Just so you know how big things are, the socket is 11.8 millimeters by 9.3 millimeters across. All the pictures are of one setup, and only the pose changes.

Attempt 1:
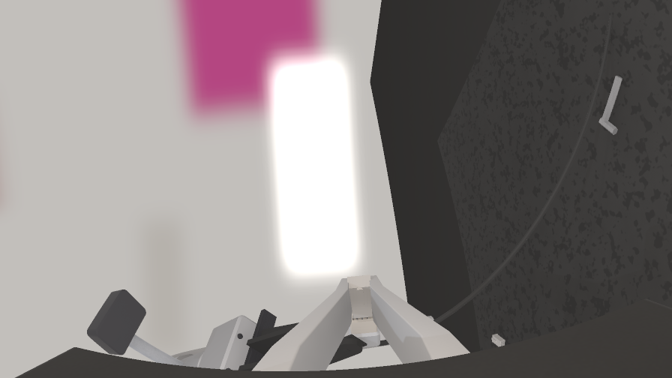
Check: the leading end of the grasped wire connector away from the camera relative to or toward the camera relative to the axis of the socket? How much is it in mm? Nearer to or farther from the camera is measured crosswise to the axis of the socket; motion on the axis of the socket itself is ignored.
0.0 mm
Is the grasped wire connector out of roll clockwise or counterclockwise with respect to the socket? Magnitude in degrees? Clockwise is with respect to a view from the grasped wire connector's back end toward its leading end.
0 degrees
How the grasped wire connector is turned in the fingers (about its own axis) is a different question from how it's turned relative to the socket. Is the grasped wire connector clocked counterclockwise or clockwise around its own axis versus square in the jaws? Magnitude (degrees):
0 degrees
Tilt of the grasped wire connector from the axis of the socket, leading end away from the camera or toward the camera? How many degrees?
0 degrees
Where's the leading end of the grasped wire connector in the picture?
(362, 312)
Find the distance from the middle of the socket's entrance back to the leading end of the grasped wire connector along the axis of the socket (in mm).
0.8 mm

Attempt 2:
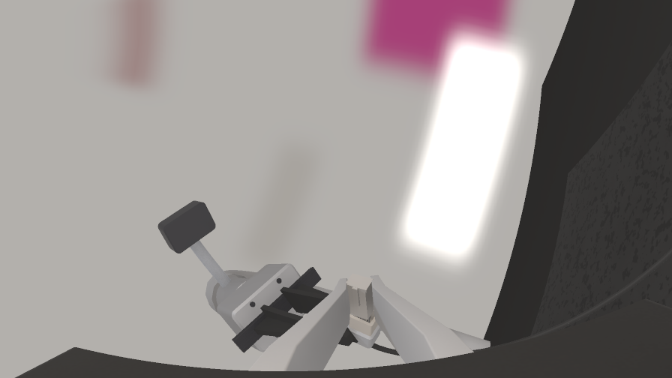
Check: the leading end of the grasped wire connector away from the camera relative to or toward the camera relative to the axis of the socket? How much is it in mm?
Toward, 3.5 mm
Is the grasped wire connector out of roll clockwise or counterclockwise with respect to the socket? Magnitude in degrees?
Counterclockwise, 3 degrees
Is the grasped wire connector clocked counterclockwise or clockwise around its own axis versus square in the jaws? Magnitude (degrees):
Clockwise, 29 degrees
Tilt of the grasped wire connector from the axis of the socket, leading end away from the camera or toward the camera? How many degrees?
Toward, 4 degrees
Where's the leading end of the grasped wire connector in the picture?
(362, 312)
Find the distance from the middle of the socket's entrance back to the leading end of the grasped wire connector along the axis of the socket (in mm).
6.1 mm
